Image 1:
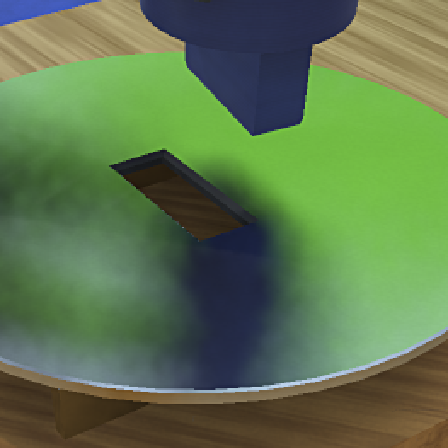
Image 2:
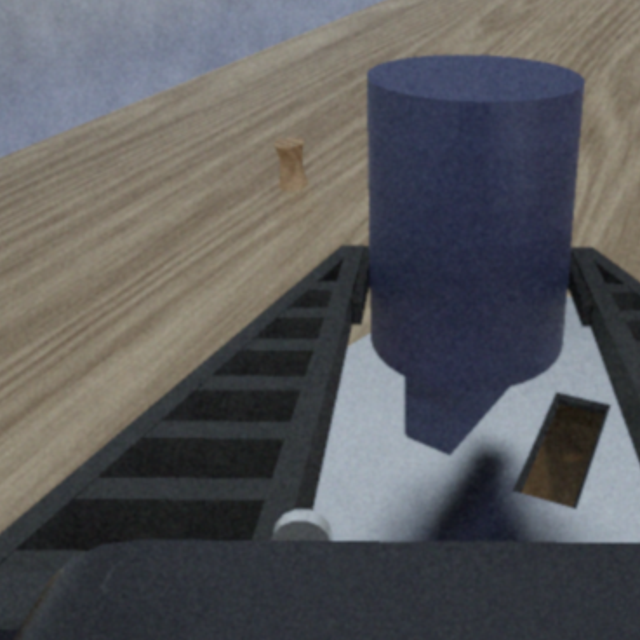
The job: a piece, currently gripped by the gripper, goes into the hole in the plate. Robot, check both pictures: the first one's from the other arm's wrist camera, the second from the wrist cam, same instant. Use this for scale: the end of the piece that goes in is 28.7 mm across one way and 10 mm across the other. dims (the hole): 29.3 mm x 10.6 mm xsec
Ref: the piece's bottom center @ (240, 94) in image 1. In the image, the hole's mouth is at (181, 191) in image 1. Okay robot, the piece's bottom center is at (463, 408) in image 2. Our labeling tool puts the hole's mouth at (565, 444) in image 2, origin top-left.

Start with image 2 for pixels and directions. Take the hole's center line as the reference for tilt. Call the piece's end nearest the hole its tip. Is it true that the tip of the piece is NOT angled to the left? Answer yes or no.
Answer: no
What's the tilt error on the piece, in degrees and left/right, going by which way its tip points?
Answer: 3.1° left
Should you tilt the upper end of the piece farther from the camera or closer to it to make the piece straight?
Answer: closer
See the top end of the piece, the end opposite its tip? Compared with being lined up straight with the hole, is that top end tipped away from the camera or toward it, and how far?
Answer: Away from the camera, 3.1 degrees.
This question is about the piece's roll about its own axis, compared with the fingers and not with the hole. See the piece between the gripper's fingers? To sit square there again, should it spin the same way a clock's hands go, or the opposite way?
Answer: It should spin the opposite way to a clock's hands, by 31.3°.
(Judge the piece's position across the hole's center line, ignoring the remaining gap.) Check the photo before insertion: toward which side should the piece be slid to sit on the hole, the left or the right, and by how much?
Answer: The right, 20.6 mm
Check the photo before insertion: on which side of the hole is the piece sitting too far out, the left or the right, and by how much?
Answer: The left, 20.6 mm
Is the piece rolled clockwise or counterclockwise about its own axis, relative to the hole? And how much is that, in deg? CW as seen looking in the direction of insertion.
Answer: Clockwise, 7.7°
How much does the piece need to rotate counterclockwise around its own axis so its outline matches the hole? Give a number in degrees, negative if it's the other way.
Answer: 7.7
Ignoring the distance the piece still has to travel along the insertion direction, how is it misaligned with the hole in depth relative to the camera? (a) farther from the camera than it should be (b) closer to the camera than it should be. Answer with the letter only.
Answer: b
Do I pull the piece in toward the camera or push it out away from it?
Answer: Push it out away from the camera, 2.1 mm.
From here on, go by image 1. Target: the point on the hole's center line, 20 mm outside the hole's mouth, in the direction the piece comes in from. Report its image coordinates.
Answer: (182, 82)
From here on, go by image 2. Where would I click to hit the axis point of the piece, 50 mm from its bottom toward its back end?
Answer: (471, 175)
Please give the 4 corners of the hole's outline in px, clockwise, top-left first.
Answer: (559, 395), (605, 406), (572, 504), (519, 488)
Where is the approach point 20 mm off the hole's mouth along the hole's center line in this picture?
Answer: (566, 362)
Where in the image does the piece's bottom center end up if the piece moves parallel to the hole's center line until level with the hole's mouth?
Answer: (465, 449)
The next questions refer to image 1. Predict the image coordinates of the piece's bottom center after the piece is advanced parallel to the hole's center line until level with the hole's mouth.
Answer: (238, 146)
